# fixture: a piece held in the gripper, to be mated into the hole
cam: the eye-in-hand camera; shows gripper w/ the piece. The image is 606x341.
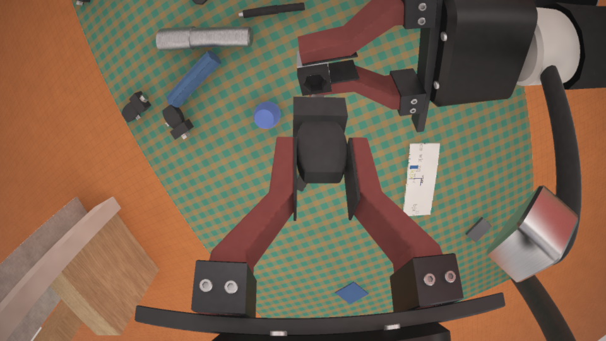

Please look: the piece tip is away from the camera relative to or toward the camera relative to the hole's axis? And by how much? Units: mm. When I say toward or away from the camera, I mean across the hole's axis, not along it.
4.5 mm away

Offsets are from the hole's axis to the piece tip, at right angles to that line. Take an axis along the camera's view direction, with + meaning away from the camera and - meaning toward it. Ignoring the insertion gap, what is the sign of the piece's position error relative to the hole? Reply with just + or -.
+

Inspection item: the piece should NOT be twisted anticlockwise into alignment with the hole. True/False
False

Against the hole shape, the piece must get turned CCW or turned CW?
CCW

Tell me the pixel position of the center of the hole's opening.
(315, 83)

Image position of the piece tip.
(317, 101)

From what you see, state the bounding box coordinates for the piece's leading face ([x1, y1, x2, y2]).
[307, 94, 327, 108]

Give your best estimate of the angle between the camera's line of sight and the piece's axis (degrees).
43

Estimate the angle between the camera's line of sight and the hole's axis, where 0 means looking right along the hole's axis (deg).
39

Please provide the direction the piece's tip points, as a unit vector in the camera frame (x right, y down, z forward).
[-0.02, -0.83, 0.56]

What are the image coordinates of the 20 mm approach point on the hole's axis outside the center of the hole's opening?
(317, 110)

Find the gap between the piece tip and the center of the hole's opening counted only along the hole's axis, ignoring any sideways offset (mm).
9.0

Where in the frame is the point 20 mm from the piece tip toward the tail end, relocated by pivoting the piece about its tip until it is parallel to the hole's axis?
(319, 130)

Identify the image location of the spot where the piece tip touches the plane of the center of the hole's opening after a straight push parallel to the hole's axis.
(316, 90)

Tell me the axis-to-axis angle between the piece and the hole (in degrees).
0
